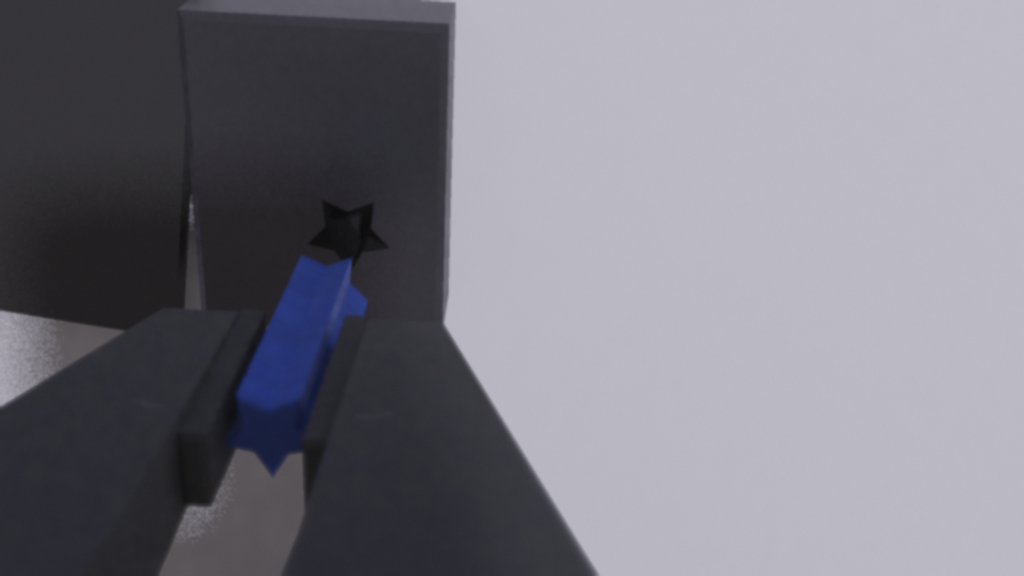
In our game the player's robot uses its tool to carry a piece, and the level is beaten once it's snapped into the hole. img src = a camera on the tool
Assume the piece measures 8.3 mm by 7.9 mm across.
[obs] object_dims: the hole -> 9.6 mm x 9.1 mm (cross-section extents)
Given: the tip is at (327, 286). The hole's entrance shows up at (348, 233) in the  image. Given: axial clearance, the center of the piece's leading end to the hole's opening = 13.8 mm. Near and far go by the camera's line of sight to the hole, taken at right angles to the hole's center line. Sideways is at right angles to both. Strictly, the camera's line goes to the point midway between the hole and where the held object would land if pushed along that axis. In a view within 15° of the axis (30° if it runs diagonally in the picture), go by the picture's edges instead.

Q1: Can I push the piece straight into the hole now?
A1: Yes. It's lined up and straight, so guide it straight in.
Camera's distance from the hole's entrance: 13.3 cm
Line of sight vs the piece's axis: 28°
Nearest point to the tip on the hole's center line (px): (328, 286)
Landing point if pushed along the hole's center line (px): (347, 233)
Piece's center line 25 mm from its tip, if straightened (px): (279, 414)
